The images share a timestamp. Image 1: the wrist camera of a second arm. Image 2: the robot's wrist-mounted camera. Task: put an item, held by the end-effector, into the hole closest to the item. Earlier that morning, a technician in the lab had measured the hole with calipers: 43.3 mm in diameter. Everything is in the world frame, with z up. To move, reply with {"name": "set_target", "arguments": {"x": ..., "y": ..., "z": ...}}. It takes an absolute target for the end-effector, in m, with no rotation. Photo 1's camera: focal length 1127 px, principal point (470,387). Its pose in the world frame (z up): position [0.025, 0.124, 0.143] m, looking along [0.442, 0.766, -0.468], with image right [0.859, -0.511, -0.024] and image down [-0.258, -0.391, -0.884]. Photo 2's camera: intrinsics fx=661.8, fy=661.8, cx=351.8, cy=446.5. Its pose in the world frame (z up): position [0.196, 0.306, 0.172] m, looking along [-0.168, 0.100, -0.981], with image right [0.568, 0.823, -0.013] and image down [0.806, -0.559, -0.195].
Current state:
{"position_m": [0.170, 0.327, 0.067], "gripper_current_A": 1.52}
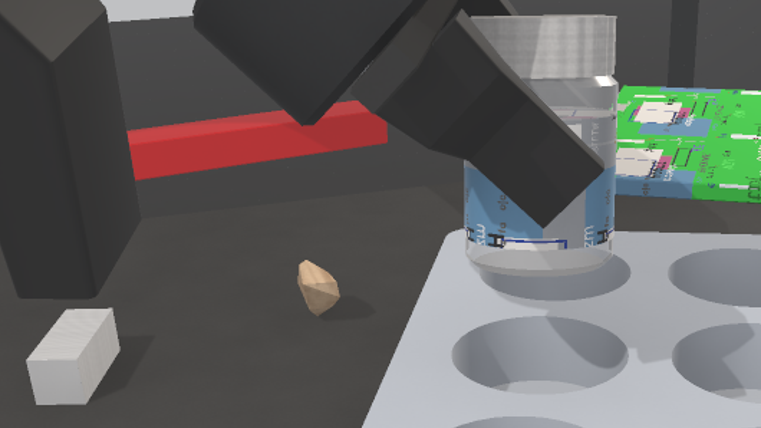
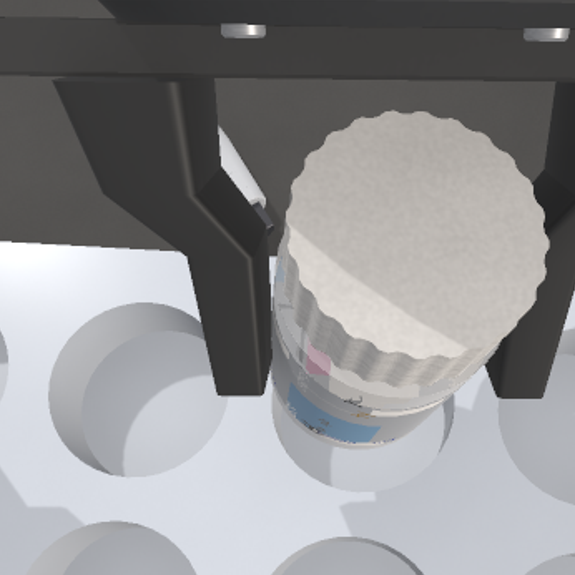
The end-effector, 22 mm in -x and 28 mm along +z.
{"name": "set_target", "arguments": {"x": 0.148, "y": 0.327, "z": 0.095}}

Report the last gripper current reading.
1.52 A
